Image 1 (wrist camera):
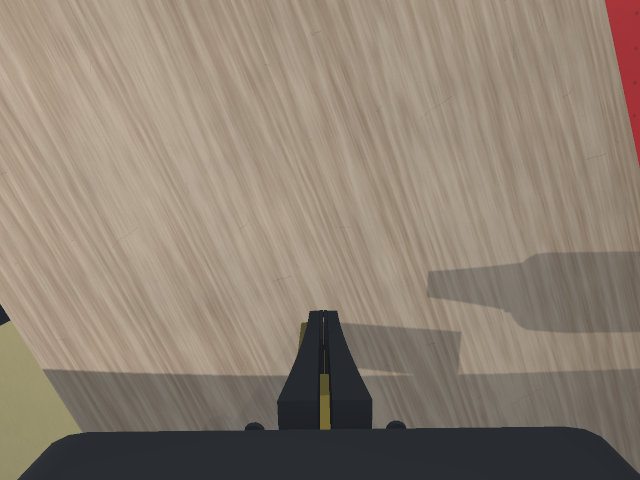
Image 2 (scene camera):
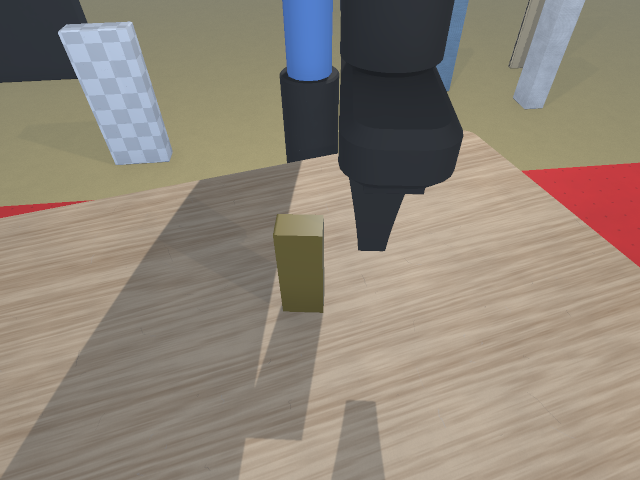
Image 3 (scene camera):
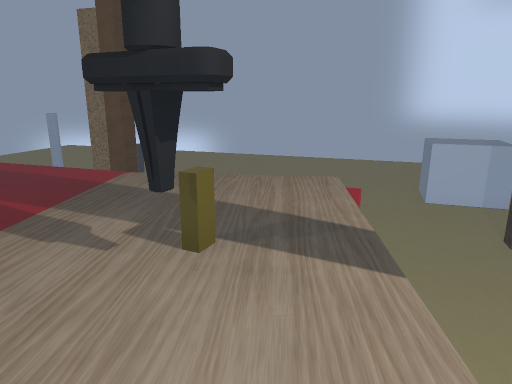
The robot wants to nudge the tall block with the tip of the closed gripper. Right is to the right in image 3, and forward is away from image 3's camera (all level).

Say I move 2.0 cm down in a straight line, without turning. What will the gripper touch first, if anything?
Nothing
